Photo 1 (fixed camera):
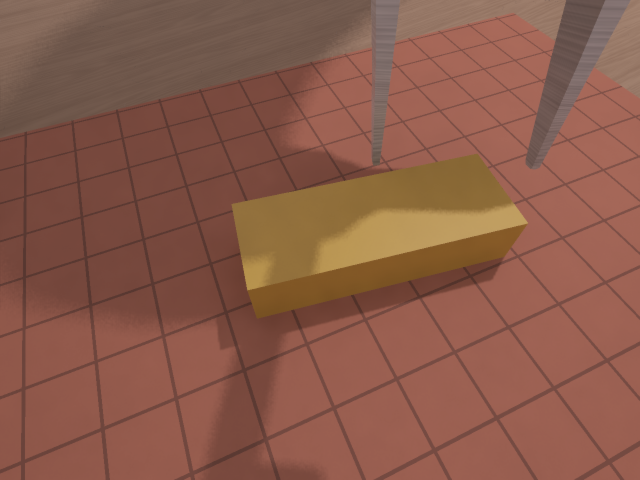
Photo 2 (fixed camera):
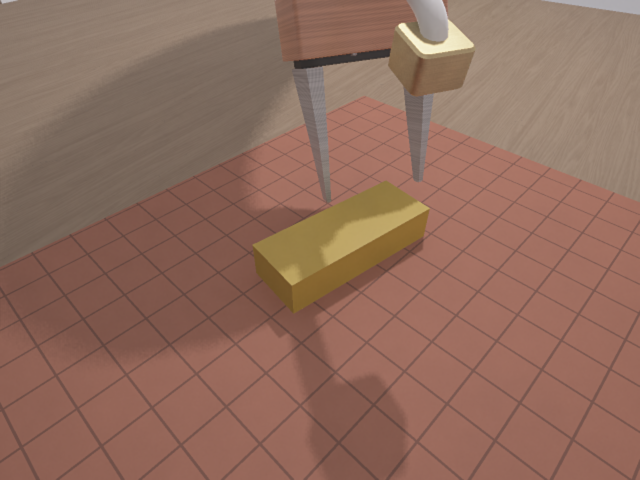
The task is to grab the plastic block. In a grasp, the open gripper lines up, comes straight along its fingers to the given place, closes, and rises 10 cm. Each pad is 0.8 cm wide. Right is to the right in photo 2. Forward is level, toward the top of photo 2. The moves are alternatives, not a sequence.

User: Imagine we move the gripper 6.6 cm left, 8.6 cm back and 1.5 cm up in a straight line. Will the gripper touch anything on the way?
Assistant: Yes.

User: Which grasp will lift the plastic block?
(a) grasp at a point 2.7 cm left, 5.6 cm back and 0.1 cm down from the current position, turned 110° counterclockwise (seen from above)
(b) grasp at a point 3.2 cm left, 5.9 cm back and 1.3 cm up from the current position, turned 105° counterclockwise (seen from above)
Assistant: (a)

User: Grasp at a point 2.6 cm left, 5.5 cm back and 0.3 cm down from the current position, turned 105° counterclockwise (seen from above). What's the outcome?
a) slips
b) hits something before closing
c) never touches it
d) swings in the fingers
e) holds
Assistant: e

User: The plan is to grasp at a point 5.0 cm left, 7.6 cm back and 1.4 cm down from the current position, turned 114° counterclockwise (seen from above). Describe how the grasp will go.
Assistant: It's held firmly, and lifts cleanly.

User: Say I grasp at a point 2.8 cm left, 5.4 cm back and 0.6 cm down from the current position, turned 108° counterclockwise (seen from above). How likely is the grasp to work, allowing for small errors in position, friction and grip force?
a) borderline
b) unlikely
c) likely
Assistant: c

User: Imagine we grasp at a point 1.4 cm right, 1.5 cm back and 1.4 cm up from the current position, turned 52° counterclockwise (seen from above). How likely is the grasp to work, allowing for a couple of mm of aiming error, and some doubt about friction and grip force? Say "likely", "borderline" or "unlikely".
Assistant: unlikely

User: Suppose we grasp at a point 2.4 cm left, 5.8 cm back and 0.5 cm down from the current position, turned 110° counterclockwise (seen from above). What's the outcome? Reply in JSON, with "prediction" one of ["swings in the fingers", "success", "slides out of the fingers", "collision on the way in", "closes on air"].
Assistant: {"prediction": "success"}

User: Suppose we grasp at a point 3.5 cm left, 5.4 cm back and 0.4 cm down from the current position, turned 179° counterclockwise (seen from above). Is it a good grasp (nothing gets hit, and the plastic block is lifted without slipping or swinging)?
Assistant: No.

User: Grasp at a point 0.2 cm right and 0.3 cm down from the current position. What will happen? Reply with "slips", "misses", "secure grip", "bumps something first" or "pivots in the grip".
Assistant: slips
